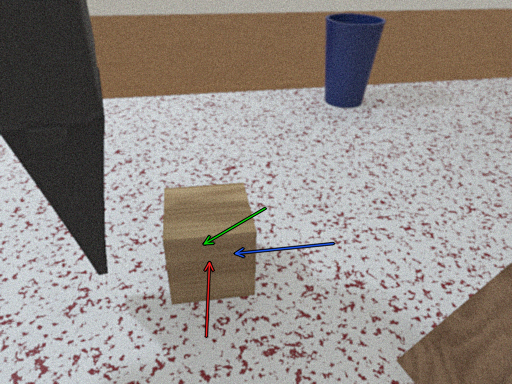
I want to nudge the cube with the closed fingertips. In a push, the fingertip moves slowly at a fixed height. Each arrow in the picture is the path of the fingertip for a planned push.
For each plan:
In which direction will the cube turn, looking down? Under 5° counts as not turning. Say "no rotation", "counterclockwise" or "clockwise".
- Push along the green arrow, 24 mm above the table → counterclockwise
